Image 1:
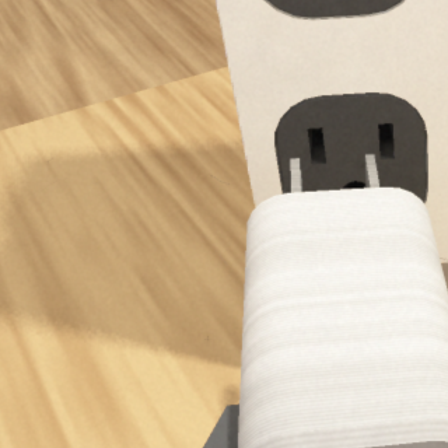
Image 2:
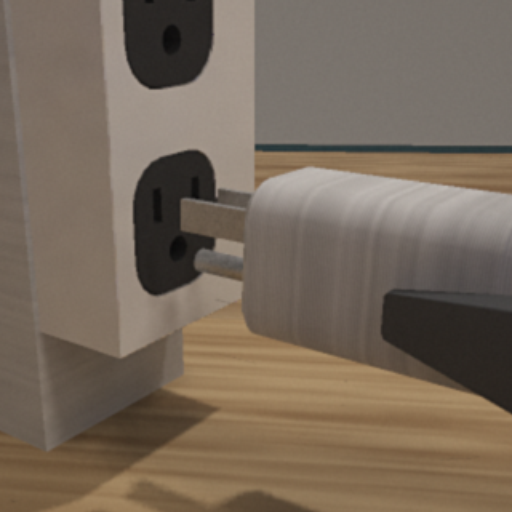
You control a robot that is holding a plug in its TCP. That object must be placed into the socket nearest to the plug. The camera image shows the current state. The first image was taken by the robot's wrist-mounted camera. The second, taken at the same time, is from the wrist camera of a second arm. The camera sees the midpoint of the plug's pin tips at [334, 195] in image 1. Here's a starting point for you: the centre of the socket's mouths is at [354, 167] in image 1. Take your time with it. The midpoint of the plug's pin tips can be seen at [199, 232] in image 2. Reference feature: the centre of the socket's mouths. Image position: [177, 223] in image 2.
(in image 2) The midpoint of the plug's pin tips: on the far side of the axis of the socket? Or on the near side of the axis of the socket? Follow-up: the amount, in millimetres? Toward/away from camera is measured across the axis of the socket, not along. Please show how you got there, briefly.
Image 2: tip at [199, 232], socket at [177, 223]
Image 1: tip at [334, 195], socket at [354, 167]
Let g be the gap along the axis, d the offset away from image 2's camera, and s the offset downward in image 2
s ≈ 1.0 mm
In image 2 it looks 4.9 mm out along the axis: 0.79 g + 0.62 d = 4.9
In image 1 it looks -3.7 mm across the axis (right is positive): 0.95 d - 0.33 s = -3.7
Solving: g = 9.0 mm, d = -3.5 mm
=> near side, 3.5 mm
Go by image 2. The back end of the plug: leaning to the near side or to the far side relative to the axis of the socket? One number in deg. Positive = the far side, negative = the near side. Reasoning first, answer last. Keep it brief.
Tip at [199, 232]
50 mm back along its center line: [435, 280]
If it were straight, that would be at [431, 278]
The difference has a component of 4.6 px to the far side
At about 2.18 px/mm, that's 4.6 / 2.18 = 2.1 mm
Its back end leans asin(2.1 / 50) = 2° that way, so its tip points to the near side
=> 2
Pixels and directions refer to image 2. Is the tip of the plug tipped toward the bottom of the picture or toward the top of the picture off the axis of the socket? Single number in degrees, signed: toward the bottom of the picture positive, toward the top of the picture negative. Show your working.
Tip at [199, 232]
50 mm back along its center line: [435, 280]
If it were straight, that would be at [431, 278]
The difference has a component of 1.8 px toward the bottom of the picture
At about 5.87 px/mm, that's 1.8 / 5.87 = 0.3 mm
Its back end leans asin(0.3 / 50) = 0° that way
=> 0
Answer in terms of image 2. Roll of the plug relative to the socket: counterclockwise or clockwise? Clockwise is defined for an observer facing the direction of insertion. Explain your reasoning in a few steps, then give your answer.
Across its tip, its midline runs from [199, 270] to [200, 193]
Matched to the socket, that would run from [200, 270] to [199, 193]
So it's rolled about 2° clockwise
=> clockwise
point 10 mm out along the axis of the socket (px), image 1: [356, 197]
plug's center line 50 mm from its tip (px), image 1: [356, 413]
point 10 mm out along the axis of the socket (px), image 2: [214, 230]
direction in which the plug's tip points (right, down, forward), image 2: [-0.79, -0.20, 0.57]
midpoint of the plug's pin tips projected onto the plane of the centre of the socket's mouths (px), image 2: [166, 225]
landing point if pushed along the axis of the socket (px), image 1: [334, 168]
